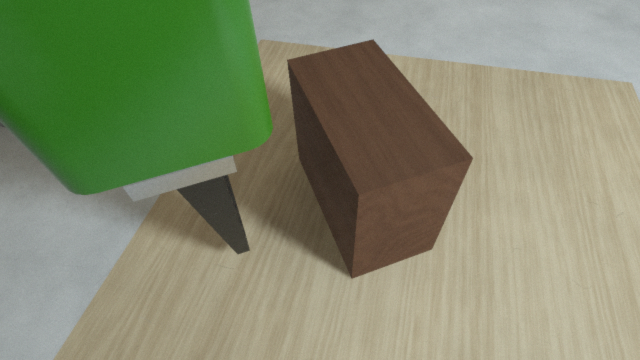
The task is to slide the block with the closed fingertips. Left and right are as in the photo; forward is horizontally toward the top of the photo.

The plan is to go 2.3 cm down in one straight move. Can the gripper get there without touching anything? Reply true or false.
false
